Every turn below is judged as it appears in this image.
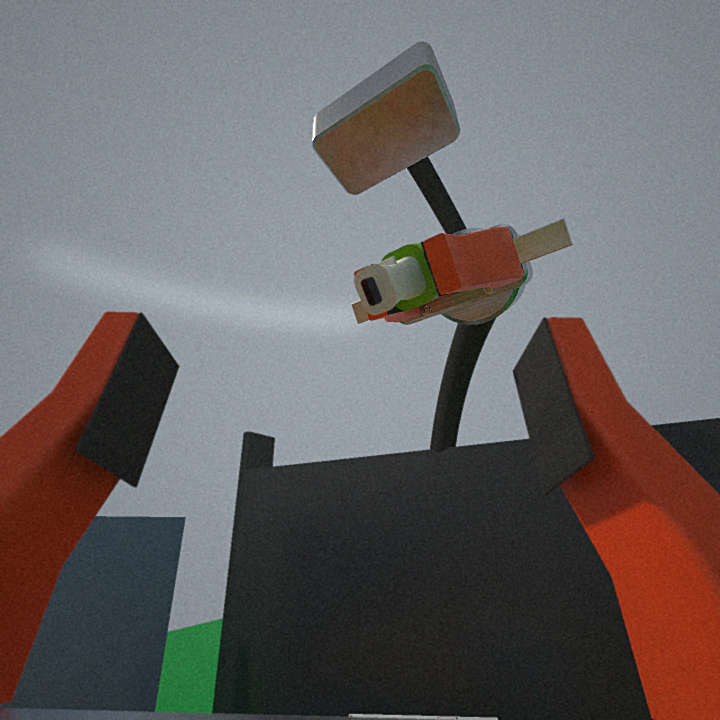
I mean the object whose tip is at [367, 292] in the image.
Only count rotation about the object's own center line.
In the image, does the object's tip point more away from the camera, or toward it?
Toward
